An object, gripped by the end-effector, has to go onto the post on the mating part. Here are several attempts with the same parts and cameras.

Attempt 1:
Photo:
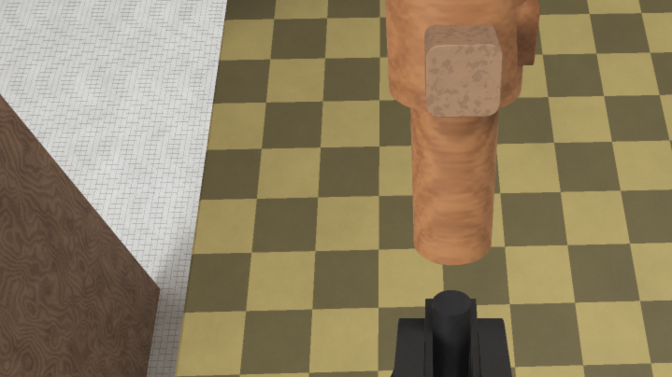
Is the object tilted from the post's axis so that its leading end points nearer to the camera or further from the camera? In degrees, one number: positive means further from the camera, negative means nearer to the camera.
0
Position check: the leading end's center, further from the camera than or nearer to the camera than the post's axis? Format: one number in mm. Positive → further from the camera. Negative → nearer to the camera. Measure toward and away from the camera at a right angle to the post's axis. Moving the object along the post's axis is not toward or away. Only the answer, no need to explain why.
0
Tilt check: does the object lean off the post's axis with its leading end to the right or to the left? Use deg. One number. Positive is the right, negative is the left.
0
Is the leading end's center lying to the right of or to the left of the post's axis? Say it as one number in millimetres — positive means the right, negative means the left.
0
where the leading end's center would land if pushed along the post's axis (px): (451, 302)
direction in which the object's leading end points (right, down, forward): [0.00, 0.80, 0.61]

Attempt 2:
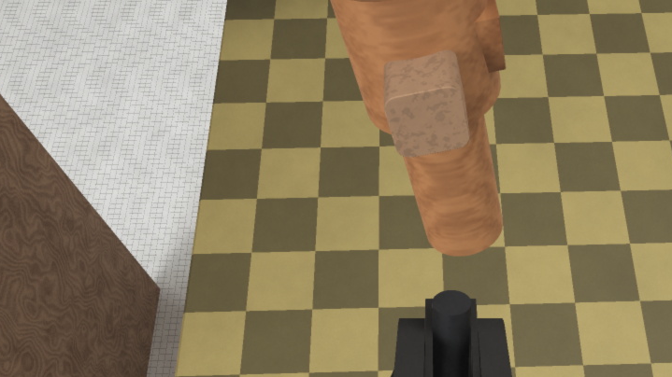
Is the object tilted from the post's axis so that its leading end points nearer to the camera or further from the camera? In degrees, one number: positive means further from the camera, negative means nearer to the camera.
13
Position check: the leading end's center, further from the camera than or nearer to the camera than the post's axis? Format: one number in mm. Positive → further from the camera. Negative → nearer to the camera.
2
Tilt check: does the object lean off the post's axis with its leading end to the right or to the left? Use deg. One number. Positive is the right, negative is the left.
10
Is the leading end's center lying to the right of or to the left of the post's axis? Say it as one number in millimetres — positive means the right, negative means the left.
2
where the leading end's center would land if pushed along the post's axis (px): (462, 295)
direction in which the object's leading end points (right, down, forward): [0.19, 0.64, 0.75]

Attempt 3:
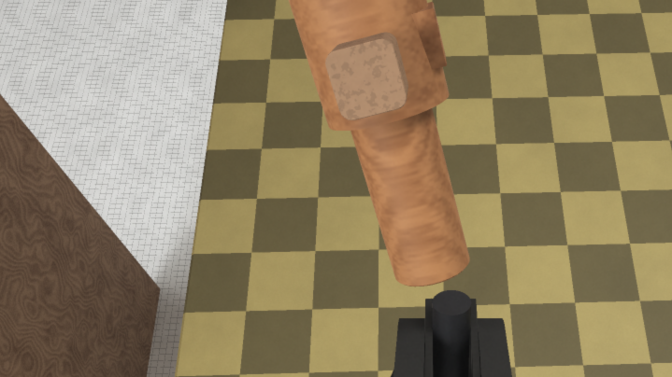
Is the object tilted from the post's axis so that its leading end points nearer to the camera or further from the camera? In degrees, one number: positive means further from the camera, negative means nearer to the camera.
-12
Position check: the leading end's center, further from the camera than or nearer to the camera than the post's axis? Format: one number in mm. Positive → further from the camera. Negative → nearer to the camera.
-2
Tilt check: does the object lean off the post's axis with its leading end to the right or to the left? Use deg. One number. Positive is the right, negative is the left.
14
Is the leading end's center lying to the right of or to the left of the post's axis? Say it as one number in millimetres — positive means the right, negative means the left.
-3
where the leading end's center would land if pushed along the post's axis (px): (433, 309)
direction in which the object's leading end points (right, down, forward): [0.24, 0.88, 0.41]

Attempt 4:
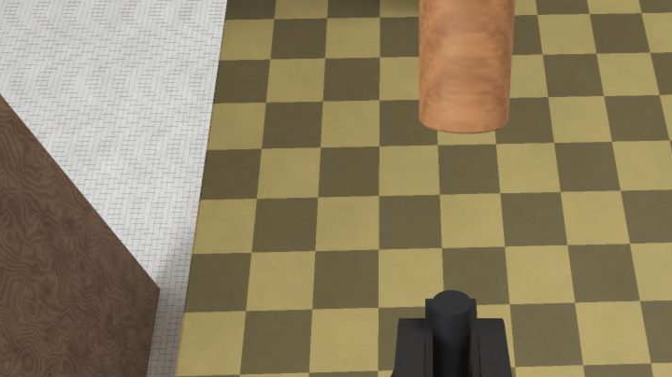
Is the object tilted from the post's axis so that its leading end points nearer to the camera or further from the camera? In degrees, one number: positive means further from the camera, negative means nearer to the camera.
-9
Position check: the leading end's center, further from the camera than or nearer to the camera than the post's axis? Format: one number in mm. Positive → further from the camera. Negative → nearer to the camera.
-1
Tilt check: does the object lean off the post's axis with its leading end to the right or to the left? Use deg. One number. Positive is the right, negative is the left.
0
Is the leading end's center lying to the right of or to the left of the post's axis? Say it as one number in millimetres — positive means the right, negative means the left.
1
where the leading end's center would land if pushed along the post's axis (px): (459, 307)
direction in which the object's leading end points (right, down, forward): [-0.01, 0.88, 0.48]

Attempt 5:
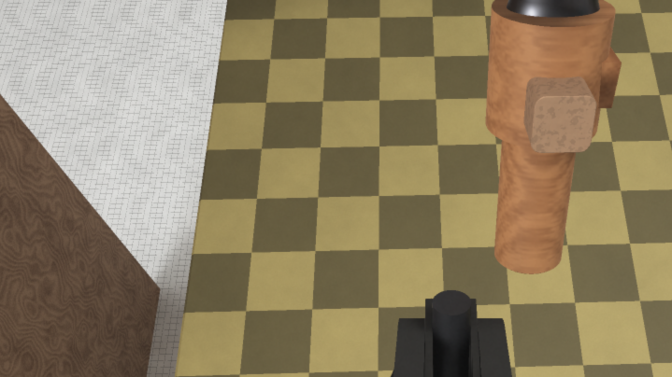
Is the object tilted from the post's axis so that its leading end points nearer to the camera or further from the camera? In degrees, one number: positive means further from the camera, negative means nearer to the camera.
-1
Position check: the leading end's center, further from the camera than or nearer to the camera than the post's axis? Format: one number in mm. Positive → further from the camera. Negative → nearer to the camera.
13
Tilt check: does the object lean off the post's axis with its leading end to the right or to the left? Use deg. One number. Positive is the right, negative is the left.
0
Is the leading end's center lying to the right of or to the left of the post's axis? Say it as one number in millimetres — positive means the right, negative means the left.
11
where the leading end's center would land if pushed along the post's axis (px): (527, 256)
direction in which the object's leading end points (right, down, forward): [-0.01, 0.80, 0.60]

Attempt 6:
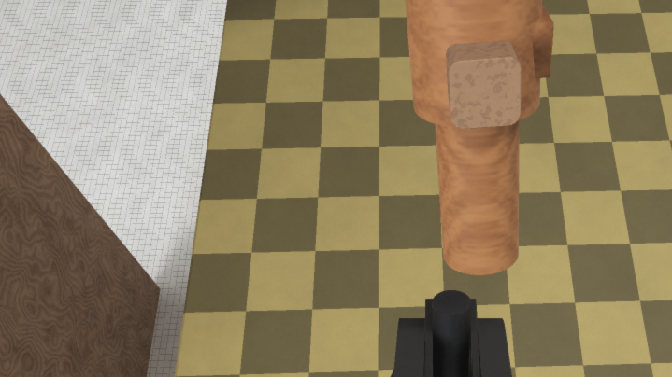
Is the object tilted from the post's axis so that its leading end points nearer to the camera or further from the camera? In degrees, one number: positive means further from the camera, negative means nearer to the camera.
-3
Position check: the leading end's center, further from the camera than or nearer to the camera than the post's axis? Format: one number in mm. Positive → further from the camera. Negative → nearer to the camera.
2
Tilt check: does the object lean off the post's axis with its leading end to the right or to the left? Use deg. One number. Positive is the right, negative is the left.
4
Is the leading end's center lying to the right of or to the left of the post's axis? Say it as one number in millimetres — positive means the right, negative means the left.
4
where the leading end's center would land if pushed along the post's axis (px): (479, 294)
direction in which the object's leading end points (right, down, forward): [0.06, 0.82, 0.56]

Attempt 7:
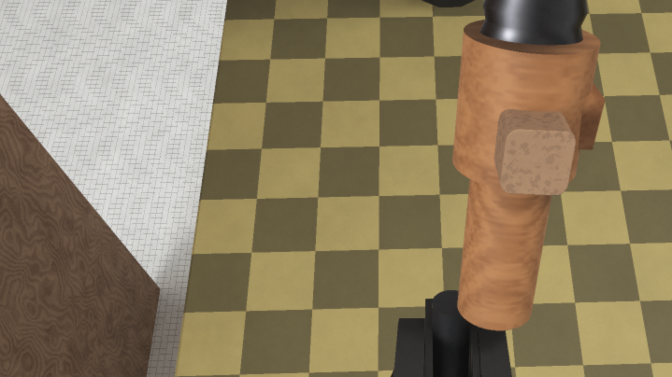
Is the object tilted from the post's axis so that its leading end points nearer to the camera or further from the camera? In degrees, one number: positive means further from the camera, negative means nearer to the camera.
-5
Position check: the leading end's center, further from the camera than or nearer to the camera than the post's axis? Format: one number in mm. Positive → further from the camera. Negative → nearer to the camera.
-2
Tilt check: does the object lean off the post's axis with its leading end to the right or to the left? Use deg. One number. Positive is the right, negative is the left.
-4
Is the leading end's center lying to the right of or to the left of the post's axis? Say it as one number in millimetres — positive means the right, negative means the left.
6
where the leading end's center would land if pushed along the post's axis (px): (493, 312)
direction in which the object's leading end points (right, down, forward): [-0.07, 0.84, 0.54]

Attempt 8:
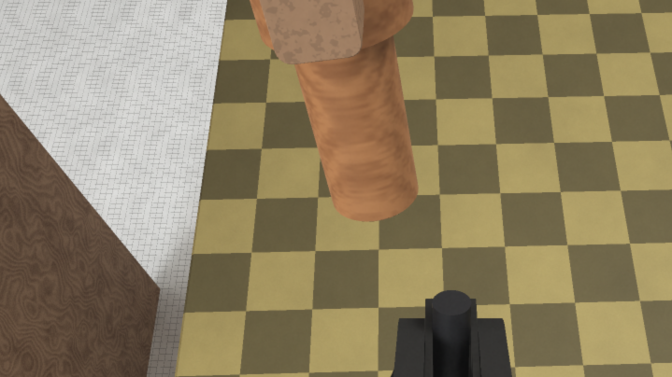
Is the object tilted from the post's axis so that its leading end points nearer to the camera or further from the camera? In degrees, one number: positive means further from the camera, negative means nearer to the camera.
7
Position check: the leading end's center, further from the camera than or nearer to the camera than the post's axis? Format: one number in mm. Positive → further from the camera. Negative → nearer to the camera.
-4
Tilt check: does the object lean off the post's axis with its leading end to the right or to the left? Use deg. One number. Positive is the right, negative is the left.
7
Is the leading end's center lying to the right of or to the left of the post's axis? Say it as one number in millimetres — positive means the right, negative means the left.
-10
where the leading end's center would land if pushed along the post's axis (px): (383, 324)
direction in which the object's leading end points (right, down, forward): [0.11, 0.71, 0.70]
